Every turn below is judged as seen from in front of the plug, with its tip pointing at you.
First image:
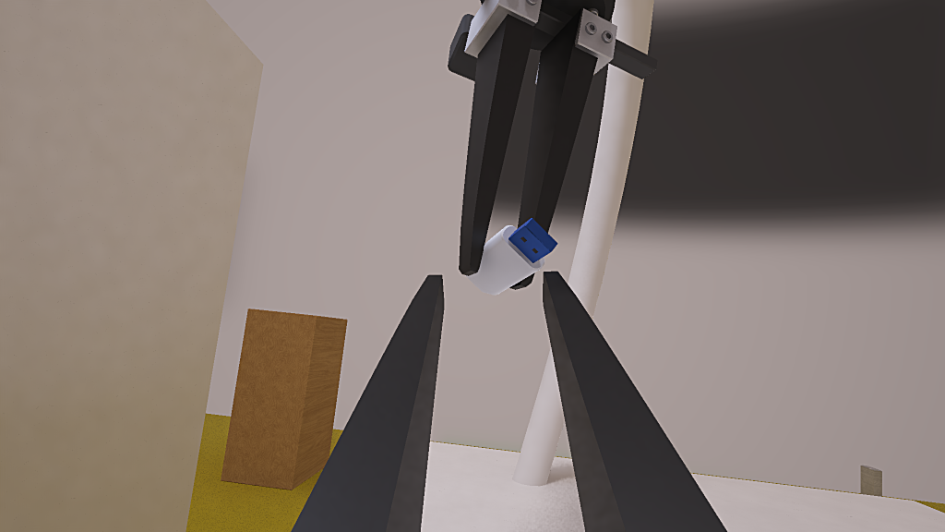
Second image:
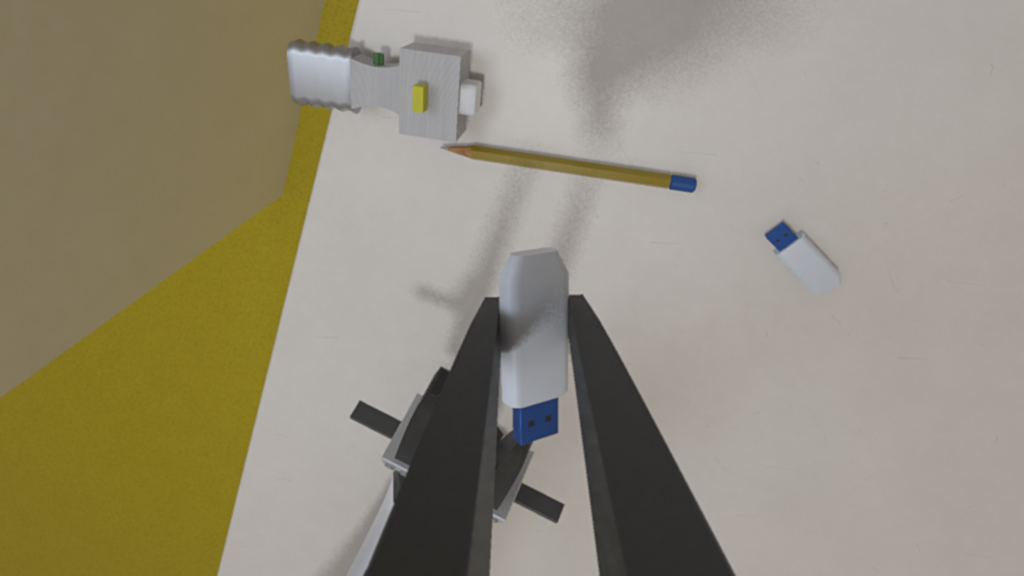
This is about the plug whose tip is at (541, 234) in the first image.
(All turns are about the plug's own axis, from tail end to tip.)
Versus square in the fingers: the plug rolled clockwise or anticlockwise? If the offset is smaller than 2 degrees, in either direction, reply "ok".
clockwise
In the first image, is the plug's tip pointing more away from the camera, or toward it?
toward
